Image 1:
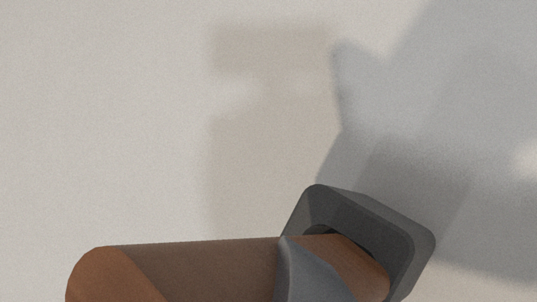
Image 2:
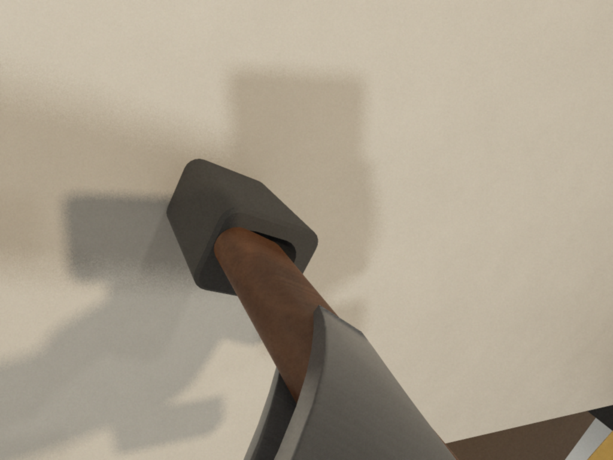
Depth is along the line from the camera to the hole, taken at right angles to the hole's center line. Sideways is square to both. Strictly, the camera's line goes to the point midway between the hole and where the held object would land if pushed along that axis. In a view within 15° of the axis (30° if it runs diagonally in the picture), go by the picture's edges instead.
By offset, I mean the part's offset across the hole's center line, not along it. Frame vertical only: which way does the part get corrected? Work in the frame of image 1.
Toward the top

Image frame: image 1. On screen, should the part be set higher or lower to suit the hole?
higher

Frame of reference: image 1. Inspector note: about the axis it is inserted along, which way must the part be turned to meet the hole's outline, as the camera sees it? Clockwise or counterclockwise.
counterclockwise

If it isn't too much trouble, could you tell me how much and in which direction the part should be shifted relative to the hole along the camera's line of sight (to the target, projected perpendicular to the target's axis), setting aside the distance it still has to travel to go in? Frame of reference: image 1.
4.6 mm away from the camera
